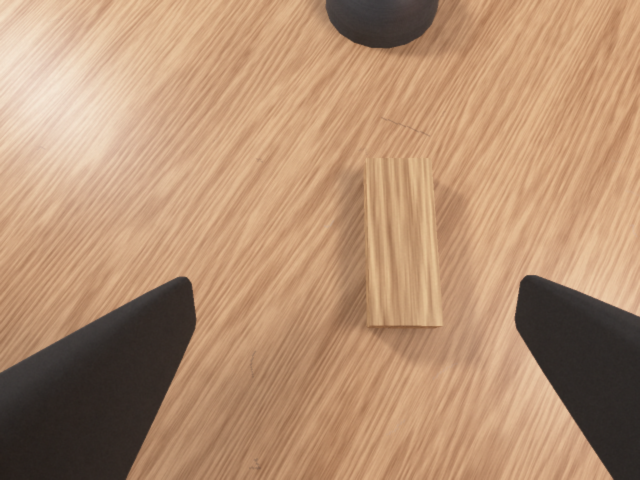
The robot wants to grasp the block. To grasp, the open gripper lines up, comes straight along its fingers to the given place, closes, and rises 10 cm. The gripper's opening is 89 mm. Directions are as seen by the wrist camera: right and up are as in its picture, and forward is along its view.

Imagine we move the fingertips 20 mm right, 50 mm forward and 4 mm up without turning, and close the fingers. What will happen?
The fingers miss it, and close on air.

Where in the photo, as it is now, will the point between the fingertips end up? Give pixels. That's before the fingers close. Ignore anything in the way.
(394, 271)
